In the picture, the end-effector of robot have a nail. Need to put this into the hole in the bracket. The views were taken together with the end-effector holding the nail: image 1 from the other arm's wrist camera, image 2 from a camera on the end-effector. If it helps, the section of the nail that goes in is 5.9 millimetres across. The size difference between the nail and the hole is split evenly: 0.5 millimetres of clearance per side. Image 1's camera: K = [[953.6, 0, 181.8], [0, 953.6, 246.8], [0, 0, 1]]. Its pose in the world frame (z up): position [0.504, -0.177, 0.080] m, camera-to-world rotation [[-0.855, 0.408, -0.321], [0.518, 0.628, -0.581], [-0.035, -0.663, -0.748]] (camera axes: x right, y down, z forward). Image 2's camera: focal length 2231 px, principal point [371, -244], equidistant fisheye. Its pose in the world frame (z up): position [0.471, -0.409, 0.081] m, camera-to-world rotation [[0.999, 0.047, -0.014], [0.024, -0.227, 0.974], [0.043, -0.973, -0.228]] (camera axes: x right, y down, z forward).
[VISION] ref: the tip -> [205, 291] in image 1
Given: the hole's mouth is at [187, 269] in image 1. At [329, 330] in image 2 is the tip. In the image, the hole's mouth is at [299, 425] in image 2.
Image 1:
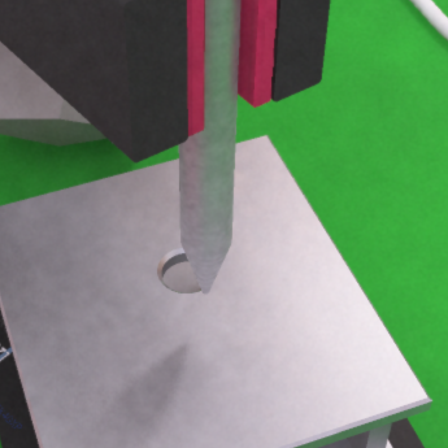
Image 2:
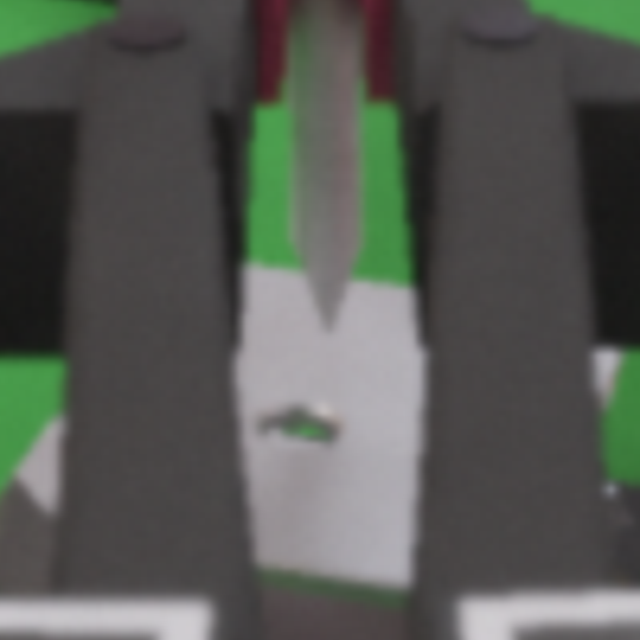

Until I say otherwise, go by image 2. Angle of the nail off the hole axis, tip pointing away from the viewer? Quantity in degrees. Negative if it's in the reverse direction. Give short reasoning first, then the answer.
If it were straight, the nail would be seen about 62° from end-on
It's seen about 60° from end-on
Its back end leans 62 - 60 = 2° toward the viewer, so its tip points away from the viewer
Answer: 2

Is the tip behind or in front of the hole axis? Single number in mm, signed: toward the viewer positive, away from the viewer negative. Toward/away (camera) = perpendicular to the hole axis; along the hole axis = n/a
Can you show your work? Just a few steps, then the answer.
Image 2: tip at [329, 330], hole at [299, 425]
Image 1: tip at [205, 291], hole at [187, 269]
Let g be the gap along the axis, d the offset away from image 2's camera, and s the offset to the right in image 2
s ≈ 2.2 mm
In image 2 it looks 8.2 mm out along the axis: 0.86 g + 0.51 d = 8.2
In image 1 it looks -2.7 mm out along the axis: 0.65 g - 0.65 d - 0.39 s = -2.7
Solving: g = 4.9 mm, d = 7.8 mm
Answer: -7.8

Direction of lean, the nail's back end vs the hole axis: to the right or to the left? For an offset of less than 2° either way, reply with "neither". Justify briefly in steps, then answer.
Tip at [329, 330]
20 mm back along its center line: [325, 119]
If it were straight, that would be at [338, 116]
The difference has a component of 12.5 px to the left
At about 12.2 px/mm, that's 12.5 / 12.2 = 1.0 mm
Its back end leans asin(1.0 / 20) = 3° that way, so its tip points to the right
Answer: left

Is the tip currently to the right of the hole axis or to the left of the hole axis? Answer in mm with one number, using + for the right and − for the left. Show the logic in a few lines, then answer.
Tip at [329, 330], hole at [299, 425]
Gap along the axis ≈ 5.0 mm
Pushed straight in, it lands at [327, 381]
Its miss has a component of 26.5 px to the right
Scale that way ≈ 11.81 px/mm
Offset = 26.5 / 11.81 = 2.2 mm
Answer: 2.2
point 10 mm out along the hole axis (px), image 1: [184, 216]
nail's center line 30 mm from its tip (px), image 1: [207, 84]
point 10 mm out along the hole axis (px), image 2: [302, 320]
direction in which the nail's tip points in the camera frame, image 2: [0.01, 0.97, 0.26]
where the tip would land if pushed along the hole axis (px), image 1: [206, 317]

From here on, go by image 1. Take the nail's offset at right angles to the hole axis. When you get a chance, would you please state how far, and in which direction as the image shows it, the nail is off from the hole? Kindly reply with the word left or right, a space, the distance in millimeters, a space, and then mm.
right 2.2 mm
